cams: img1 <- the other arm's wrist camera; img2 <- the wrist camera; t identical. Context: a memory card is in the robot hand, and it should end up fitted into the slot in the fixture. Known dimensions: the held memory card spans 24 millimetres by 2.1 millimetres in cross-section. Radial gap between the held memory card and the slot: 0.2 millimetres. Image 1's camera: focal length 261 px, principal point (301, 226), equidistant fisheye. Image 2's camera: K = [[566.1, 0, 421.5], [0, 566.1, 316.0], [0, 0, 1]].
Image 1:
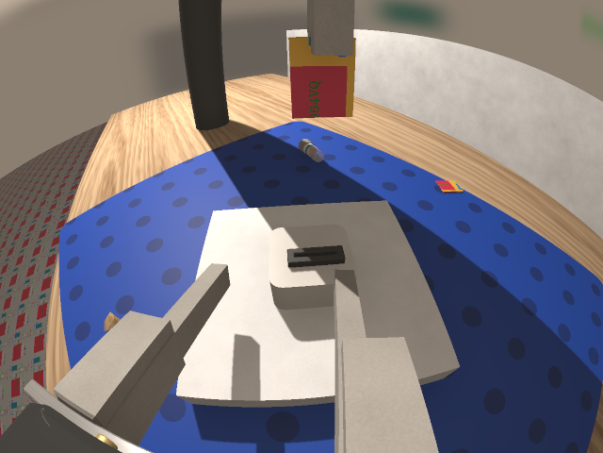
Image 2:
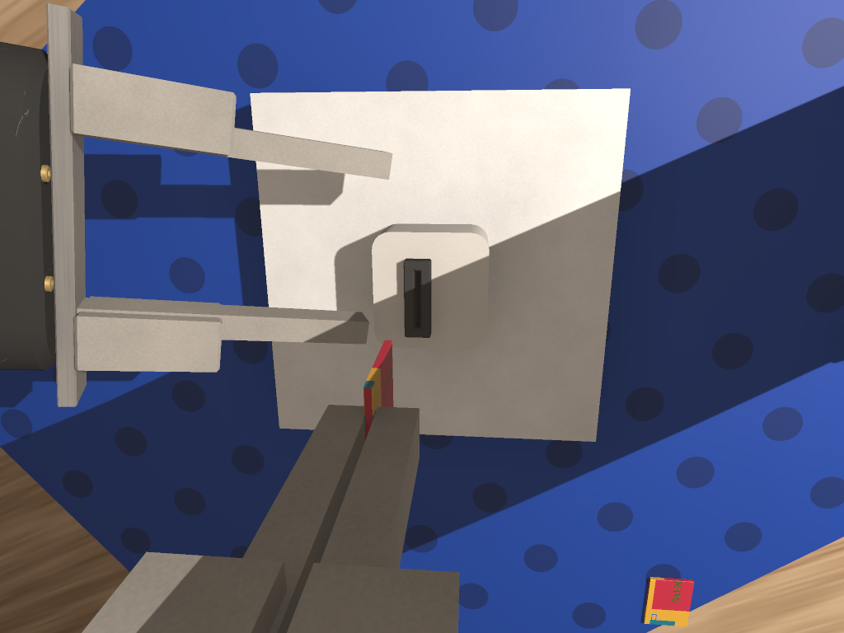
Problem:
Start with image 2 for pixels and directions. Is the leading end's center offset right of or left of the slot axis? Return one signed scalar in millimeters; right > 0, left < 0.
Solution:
0.5

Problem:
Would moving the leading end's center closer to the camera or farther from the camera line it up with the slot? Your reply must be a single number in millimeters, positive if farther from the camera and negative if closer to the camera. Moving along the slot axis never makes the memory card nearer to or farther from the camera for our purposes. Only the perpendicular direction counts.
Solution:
-1.3

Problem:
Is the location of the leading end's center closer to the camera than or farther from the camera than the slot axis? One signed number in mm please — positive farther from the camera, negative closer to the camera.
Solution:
1.3
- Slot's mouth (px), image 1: (315, 253)
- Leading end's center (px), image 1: (322, 116)
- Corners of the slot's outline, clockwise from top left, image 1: (294, 253), (336, 250), (337, 253), (294, 256)
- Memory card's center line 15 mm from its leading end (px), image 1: (322, 80)
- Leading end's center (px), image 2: (389, 380)
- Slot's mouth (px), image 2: (417, 300)
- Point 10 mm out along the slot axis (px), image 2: (414, 307)
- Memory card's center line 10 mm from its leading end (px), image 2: (384, 395)
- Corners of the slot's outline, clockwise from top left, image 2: (414, 271), (420, 271), (420, 328), (414, 328)
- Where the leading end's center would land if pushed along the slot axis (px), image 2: (417, 303)
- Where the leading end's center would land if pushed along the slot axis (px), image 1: (318, 253)
